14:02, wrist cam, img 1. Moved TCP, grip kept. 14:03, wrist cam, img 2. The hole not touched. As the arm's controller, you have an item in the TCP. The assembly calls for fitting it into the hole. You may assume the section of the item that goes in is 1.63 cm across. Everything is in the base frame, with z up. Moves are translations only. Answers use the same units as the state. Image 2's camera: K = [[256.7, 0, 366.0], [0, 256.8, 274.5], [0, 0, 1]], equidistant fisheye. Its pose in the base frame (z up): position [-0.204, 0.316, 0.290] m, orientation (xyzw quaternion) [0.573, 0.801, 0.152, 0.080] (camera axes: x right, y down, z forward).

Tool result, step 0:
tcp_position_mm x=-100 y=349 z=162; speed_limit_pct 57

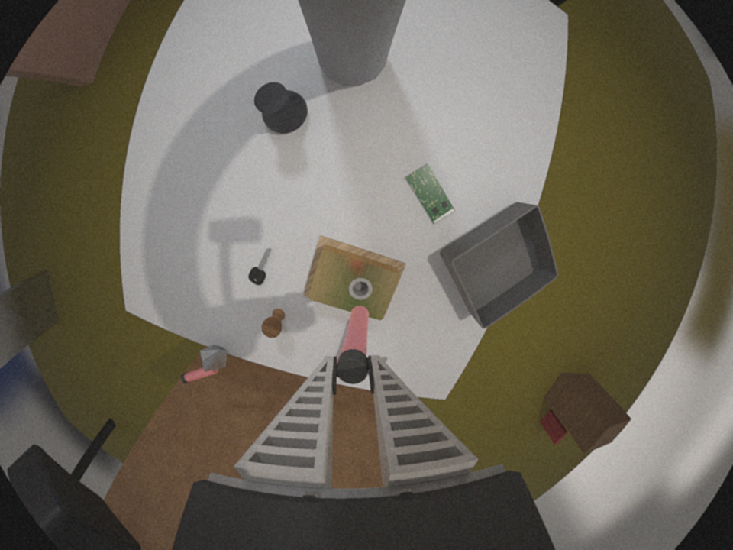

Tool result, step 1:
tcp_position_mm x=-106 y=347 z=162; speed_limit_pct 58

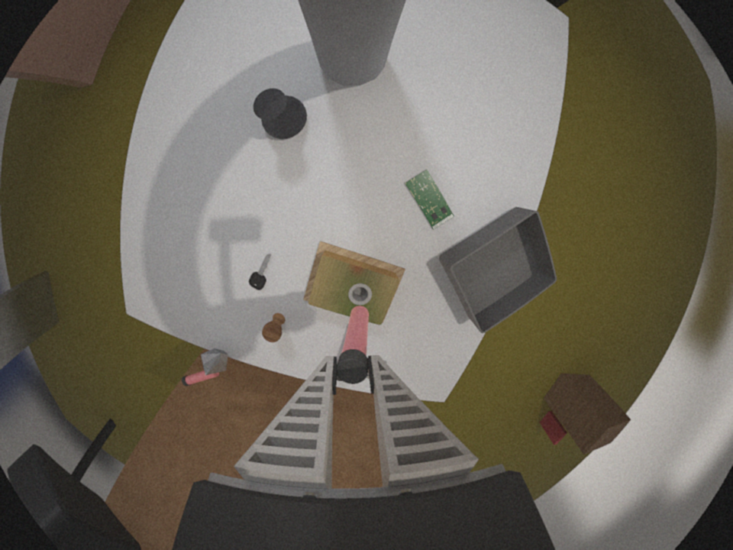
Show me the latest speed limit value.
58%

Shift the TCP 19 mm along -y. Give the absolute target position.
x=-106 y=328 z=162

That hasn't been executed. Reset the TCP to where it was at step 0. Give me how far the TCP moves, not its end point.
x=6 y=2 z=0
